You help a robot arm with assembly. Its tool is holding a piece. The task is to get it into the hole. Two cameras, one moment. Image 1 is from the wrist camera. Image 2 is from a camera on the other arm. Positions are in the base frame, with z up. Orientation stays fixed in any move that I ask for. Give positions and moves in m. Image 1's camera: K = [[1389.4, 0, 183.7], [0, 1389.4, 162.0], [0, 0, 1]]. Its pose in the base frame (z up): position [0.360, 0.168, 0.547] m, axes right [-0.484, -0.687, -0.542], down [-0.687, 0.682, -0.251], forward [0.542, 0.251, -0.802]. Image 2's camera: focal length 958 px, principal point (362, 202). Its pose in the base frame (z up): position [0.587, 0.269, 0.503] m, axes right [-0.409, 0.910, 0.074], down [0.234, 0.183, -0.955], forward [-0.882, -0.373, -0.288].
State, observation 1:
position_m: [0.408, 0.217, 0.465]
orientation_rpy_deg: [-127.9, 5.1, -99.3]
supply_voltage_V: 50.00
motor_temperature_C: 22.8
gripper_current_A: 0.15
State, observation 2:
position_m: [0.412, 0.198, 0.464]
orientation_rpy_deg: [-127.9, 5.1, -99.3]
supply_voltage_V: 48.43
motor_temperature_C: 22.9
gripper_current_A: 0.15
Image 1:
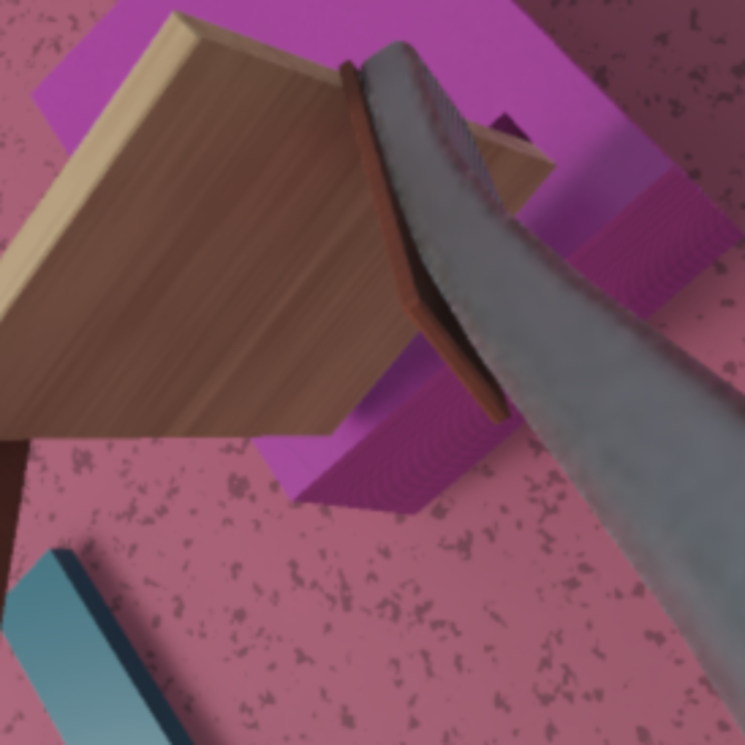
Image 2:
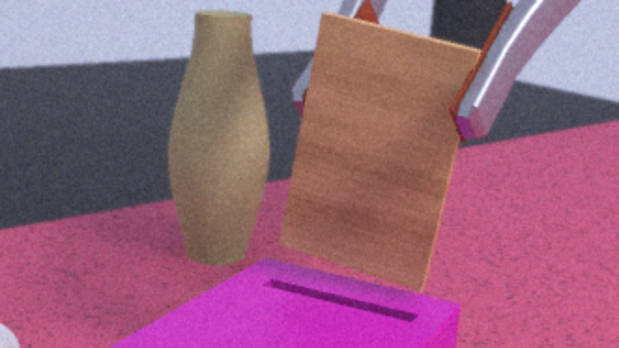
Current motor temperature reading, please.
22.9 C

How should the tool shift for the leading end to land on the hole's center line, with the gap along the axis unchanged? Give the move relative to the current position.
[0.008, 0.002, 0.000]
